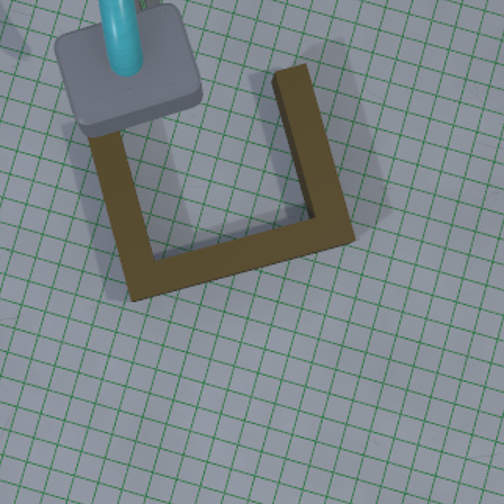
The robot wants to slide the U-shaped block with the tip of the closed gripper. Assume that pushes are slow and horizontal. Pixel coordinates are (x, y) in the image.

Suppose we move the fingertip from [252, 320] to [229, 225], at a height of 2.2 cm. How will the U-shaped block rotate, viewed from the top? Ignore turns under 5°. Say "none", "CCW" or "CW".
none
